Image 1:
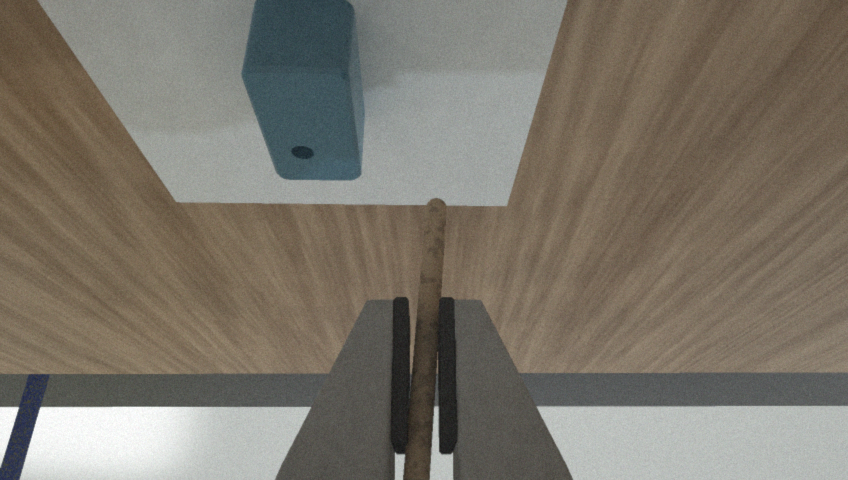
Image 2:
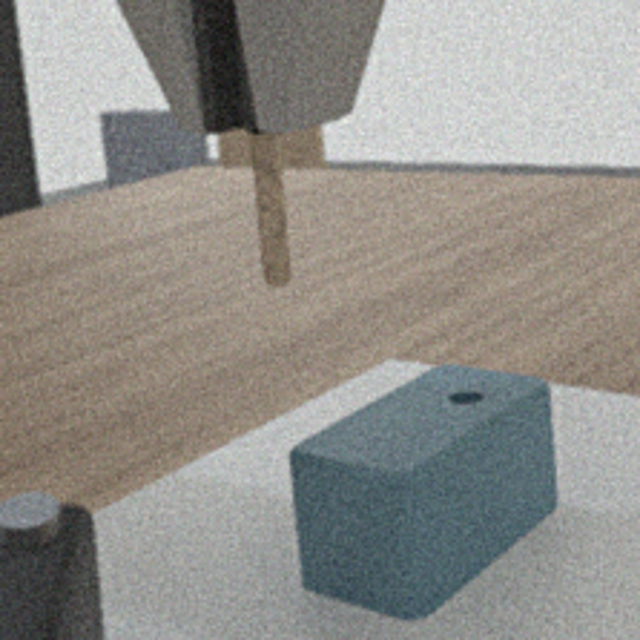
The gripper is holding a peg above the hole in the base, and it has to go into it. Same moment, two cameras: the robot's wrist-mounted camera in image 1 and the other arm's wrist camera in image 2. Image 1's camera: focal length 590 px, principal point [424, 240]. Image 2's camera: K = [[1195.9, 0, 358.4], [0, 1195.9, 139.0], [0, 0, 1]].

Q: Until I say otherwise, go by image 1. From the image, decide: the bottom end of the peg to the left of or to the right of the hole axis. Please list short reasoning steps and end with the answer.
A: Tip at [436, 200], hole at [302, 152]
Gap along the axis ≈ 13.4 mm
Pushed straight in, it lands at [436, 143]
Its miss has a component of 132.9 px to the right
Scale that way ≈ 4.87 px/mm
Offset = 132.9 / 4.87 = 27.3 mm
Final answer: Right
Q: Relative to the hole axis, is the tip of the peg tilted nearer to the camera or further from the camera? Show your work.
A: Tip at [436, 200]
30 mm back along its center line: [426, 347]
If it were straight, that would be at [438, 351]
The difference has a component of 3.0 px nearer to the camera
At about 1.84 px/mm, that's 3.0 / 1.84 = 1.6 mm
Its tail end leans asin(1.6 / 30) = 3° that way, so its tip points further from the camera
Final answer: Further
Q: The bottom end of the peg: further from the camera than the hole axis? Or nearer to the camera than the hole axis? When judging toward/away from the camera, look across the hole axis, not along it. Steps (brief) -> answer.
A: Image 1: tip at [436, 200], hole at [302, 152]
Image 2: tip at [278, 288], hole at [466, 397]
Let g be the gap along the axis, d the offset away from image 1's camera, and s the offset to the right in image 1
s ≈ 27.3 mm
In image 1 it looks 5.5 mm out along the axis: 0.82 g + 0.56 d - 0.07 s = 5.5
In image 2 it looks -25.1 mm across the axis (right is positive): 0.63 d - 0.77 s = -25.1
Solving: g = 13.5 mm, d = -6.5 mm
Final answer: Nearer
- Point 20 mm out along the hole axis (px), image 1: [293, 237]
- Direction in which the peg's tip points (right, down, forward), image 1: [0.07, -0.86, 0.51]
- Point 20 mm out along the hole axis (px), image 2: [453, 249]
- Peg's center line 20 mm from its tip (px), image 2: [265, 151]
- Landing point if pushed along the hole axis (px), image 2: [287, 379]
